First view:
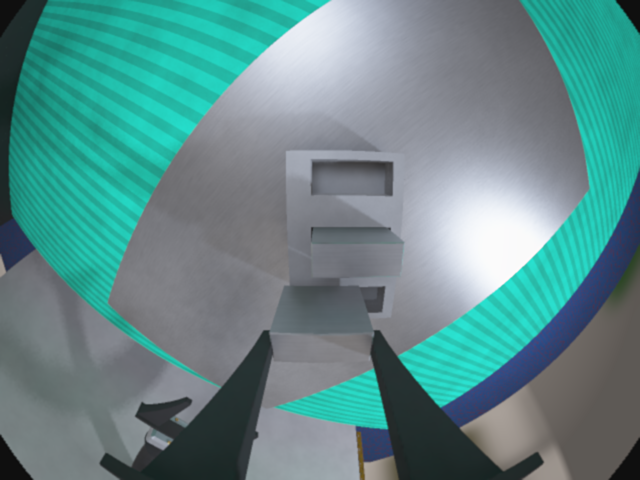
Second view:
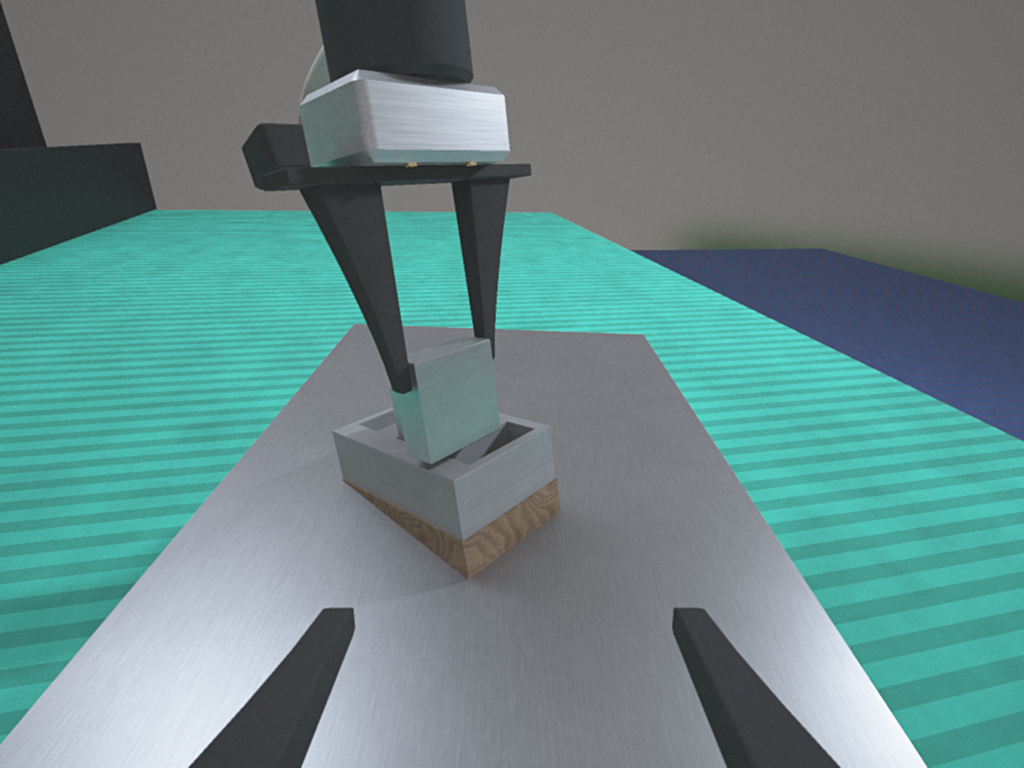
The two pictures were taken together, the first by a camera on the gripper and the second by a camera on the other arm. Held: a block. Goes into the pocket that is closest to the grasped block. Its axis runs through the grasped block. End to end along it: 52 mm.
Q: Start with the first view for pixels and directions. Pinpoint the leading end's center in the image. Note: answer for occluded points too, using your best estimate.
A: [321, 298]

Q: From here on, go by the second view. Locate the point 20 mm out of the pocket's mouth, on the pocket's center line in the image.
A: [485, 408]

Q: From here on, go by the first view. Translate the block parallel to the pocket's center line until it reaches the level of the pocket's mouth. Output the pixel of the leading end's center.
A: [321, 294]

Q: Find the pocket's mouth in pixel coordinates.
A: [348, 301]

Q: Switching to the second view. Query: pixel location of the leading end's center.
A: [455, 442]

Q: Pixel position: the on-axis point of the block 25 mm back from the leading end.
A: [449, 398]

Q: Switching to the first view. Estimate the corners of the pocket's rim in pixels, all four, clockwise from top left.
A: [311, 287], [385, 286], [382, 312], [312, 314]

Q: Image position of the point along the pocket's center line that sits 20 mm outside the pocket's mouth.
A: [351, 316]

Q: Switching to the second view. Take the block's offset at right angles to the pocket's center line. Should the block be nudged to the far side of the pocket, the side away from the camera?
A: Yes

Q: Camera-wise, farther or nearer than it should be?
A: Nearer

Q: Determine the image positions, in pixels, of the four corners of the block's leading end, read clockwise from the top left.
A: [409, 455], [476, 423], [499, 429], [431, 464]

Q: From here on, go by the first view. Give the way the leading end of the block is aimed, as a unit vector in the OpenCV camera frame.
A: [0.00, -0.25, 0.97]

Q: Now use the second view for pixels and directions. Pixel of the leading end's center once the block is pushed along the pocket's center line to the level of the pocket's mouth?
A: [457, 452]

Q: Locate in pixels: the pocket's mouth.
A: [490, 441]

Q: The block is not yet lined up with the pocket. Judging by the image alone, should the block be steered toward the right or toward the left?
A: Toward the right

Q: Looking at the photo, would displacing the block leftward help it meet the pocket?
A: No

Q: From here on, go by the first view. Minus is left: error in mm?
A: -18.7 mm

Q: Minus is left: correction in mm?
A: 18.7 mm
